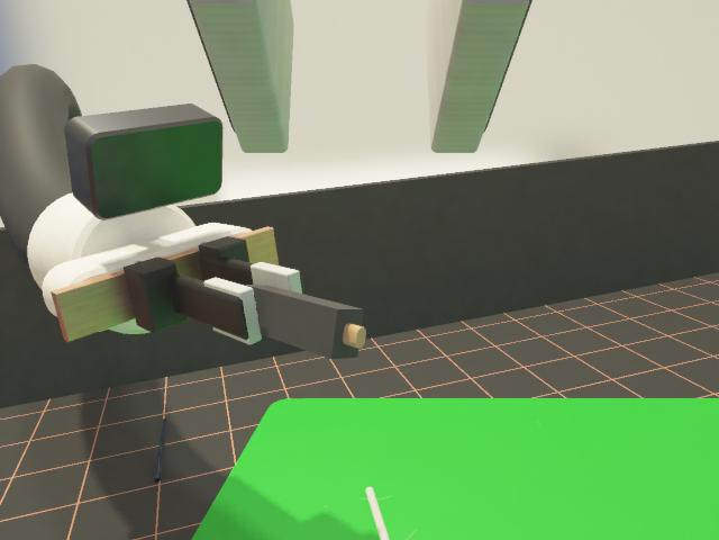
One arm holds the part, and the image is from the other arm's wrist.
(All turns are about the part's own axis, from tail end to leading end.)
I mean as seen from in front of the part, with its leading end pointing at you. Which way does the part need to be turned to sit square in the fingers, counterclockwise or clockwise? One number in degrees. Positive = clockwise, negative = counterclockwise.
-19.8
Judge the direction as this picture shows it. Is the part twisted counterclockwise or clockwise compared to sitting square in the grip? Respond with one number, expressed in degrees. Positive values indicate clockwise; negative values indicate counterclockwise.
19.8
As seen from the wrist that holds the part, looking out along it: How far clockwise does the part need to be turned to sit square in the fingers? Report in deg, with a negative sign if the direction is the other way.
19.8
